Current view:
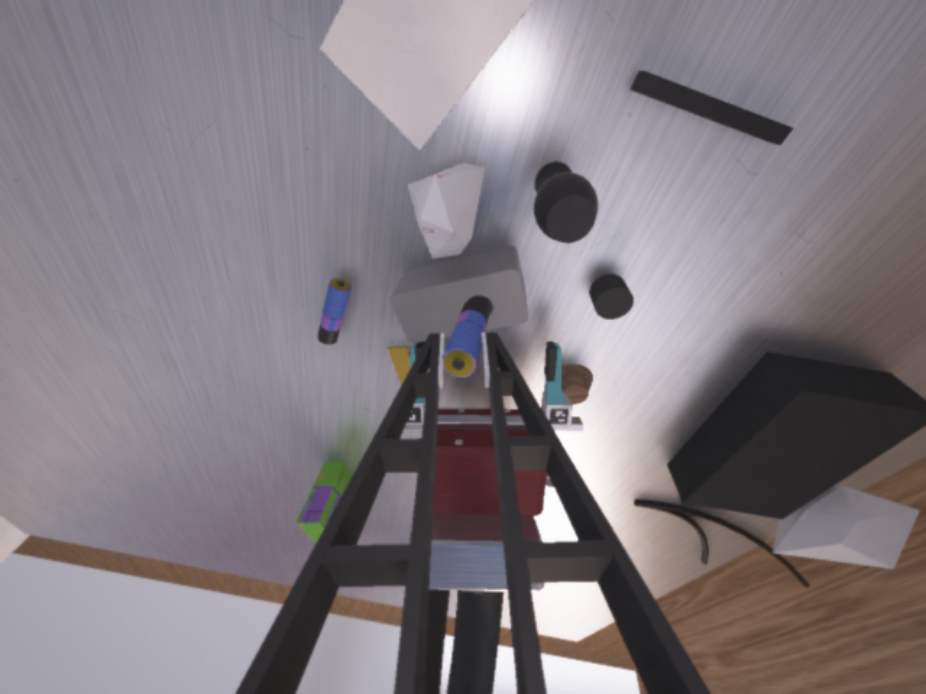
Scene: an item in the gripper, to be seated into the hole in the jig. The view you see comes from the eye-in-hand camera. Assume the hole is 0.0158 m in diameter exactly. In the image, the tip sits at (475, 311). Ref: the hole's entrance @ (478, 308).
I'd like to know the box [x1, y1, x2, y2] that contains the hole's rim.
[465, 296, 492, 319]

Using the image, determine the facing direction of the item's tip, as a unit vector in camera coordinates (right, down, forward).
[0.17, -0.51, 0.84]

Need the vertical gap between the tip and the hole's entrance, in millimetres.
17 mm

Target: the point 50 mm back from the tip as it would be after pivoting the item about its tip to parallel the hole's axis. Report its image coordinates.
(467, 375)

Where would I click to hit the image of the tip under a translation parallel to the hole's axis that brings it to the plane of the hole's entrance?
(478, 294)

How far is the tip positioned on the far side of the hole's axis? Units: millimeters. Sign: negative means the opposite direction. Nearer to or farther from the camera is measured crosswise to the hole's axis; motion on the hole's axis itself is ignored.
-9

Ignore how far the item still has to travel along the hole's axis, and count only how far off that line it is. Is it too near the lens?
Yes

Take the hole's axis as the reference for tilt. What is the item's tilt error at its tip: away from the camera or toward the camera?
The tip is off by 6° away from the camera.

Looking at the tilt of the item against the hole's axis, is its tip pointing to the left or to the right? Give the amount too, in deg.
Right, 5°
